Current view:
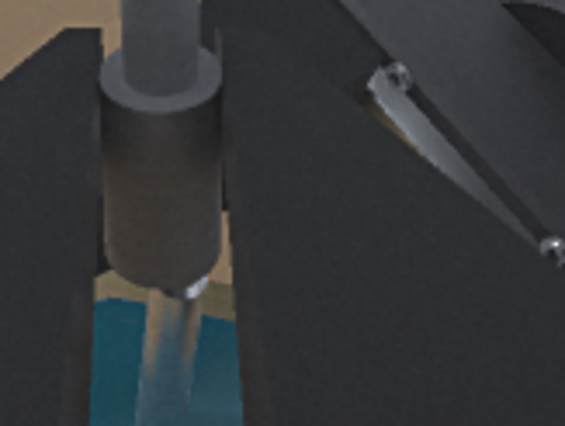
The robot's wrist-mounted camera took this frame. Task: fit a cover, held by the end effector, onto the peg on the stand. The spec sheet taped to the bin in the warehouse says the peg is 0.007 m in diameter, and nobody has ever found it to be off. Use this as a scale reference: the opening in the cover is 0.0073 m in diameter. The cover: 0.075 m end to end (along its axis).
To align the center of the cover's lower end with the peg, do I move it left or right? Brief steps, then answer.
Lower end at [163, 246], peg at [180, 269]
Gap along the axis ≈ 4.4 mm
Pushed straight on, it lands at [160, 269]
Its miss has a component of 19.4 px left
Scale that way ≈ 8.13 px/mm
Offset = 19.4 / 8.13 = 2.4 mm
Final answer: right

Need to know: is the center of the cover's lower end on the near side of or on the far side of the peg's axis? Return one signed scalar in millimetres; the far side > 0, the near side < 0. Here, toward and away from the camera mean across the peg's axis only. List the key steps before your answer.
Lower end at [163, 246], peg at [180, 269]
Gap along the axis ≈ 4.4 mm
Pushed straight on, it lands at [160, 269]
Its miss has a component of 3.1 px to the near side
Scale that way ≈ 7.36 px/mm
Offset = 3.1 / 7.36 = 0.4 mm
Final answer: -0.4

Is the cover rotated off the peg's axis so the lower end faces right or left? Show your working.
Lower end at [163, 246]
30 mm back along its center line: [159, 31]
If it were straight, that would be at [184, 67]
The difference has a component of 30.0 px left
At about 9.07 px/mm, that's 30.0 / 9.07 = 3.3 mm
Its top leans asin(3.3 / 30) = 6° that way, so its lower end points right
Final answer: right

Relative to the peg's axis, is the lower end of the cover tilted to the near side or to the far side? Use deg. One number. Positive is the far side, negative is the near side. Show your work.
If it were straight, the cover would be seen about 36° from end-on
It's seen about 47° from end-on
Its top leans 47 - 36 = 11° to the far side, so its lower end points to the near side
Final answer: -11
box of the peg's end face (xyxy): [158, 250, 201, 289]
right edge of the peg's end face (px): [201, 272]
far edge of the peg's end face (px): [182, 250]
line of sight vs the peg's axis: 35 degrees
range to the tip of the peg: 15.0 cm
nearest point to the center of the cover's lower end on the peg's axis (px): [183, 246]
